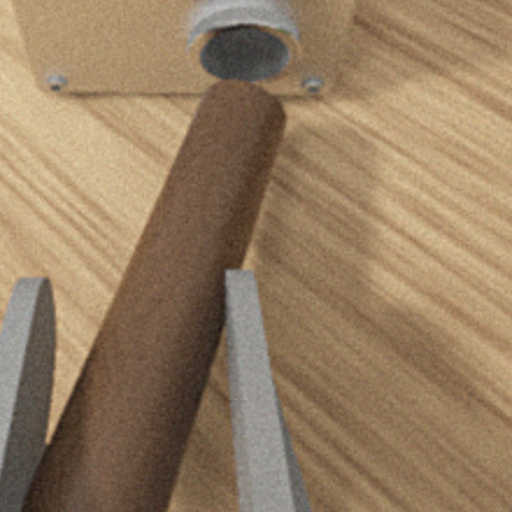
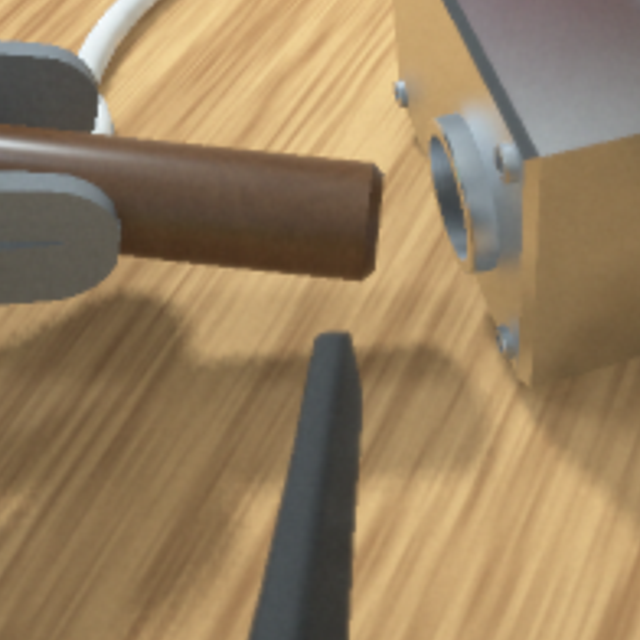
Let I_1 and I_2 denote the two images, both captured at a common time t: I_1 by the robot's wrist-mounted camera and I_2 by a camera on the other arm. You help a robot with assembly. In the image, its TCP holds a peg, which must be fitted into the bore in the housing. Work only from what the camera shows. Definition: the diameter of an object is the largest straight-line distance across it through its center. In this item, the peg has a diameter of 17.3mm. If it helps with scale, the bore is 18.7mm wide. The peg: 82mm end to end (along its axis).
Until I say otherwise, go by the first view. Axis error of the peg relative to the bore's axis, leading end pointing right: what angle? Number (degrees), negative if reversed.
18

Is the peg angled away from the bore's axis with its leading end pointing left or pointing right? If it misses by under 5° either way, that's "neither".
right

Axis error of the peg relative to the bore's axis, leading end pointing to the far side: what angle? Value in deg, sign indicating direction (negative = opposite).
10

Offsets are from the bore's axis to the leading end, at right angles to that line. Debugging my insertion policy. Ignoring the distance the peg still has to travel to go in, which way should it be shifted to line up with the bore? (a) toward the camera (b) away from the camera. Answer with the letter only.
a

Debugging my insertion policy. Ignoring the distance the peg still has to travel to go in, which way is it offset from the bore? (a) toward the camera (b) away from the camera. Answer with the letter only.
b
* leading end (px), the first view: (246, 105)
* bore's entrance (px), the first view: (244, 57)
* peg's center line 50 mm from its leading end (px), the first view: (152, 354)
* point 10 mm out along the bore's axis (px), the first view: (246, 98)
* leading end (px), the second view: (379, 223)
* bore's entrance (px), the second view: (447, 197)
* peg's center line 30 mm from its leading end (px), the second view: (175, 201)
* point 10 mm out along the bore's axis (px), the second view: (381, 213)
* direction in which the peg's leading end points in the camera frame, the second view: [0.99, 0.10, 0.10]
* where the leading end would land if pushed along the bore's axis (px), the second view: (448, 206)
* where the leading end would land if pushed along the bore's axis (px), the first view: (243, 62)

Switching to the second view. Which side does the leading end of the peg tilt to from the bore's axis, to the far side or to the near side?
near side

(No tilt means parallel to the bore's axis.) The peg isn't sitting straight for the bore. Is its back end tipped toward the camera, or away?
Away
